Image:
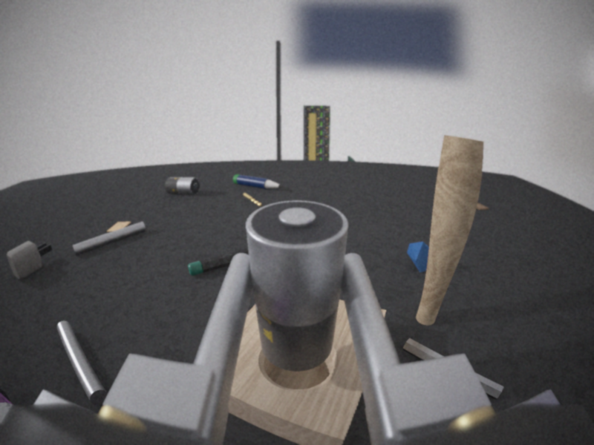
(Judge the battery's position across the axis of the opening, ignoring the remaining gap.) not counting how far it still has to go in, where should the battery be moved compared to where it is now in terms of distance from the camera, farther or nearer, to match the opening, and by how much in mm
farther, 1.1 mm
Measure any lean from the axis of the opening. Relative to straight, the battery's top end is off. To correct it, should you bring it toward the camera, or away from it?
away
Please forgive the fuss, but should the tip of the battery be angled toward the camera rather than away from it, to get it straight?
Yes
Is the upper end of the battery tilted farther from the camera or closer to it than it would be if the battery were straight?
closer
